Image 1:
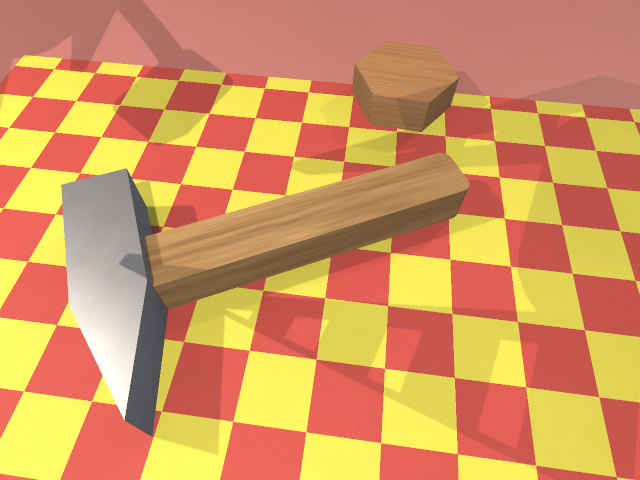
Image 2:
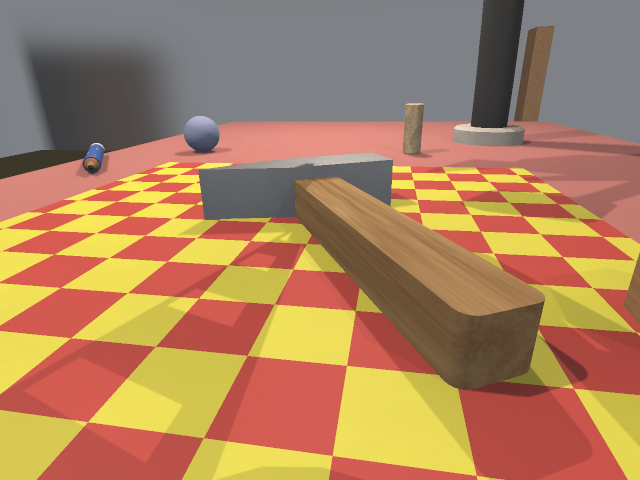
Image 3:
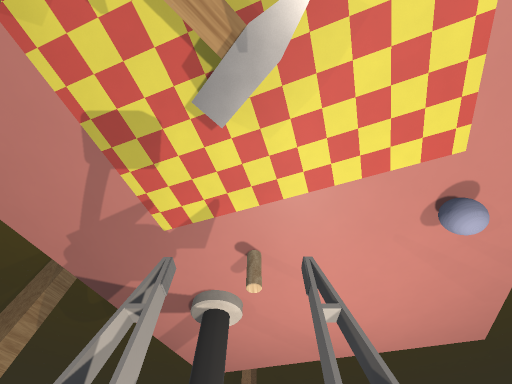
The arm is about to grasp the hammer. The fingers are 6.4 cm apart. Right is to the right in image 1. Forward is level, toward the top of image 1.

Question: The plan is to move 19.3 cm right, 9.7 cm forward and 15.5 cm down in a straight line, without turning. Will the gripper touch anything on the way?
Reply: Yes.
